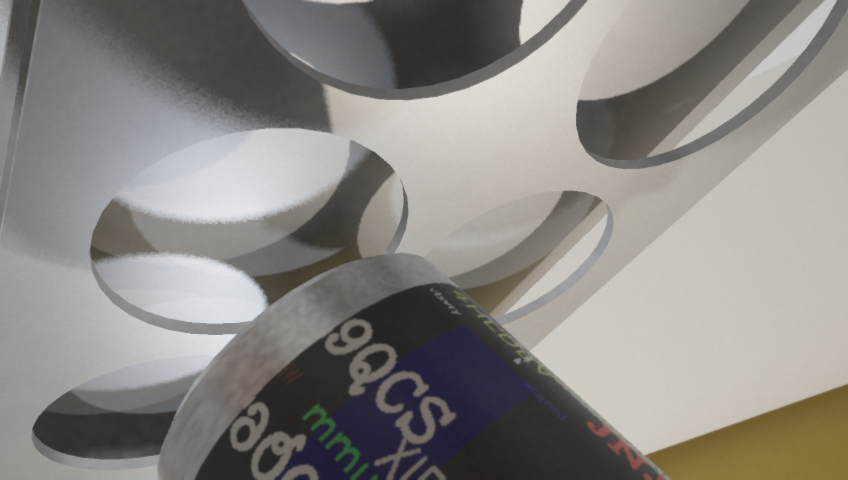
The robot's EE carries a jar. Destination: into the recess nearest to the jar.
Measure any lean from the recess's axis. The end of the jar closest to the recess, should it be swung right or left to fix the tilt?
It should be swung right.
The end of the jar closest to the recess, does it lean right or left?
It leans left.
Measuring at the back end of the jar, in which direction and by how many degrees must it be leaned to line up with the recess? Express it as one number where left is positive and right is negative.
+22°
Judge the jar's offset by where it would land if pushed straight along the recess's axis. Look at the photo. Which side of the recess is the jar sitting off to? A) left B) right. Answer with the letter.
B
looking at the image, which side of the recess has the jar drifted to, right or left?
right
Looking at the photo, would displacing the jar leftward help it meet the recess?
Yes
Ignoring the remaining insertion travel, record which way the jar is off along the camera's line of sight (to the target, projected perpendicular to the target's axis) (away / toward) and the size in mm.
Toward, 7.3 mm
